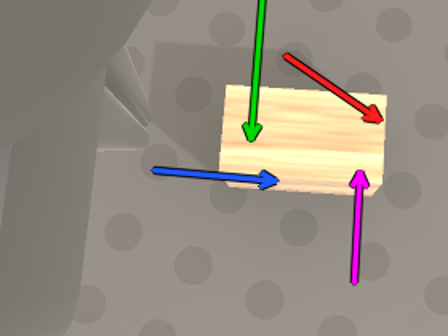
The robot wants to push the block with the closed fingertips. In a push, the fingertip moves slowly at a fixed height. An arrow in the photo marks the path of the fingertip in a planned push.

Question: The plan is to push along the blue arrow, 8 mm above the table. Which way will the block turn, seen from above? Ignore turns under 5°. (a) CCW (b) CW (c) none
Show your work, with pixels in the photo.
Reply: The push goes from (154, 170) to (274, 180).
In the photo, it goes mostly right.
The center of mass is at (303, 143). Projected to the push's height, it's at (302, 147).
The push's line passes below the center of mass.
Pushing right, below the center of mass, turns it counterclockwise.
Answer: a
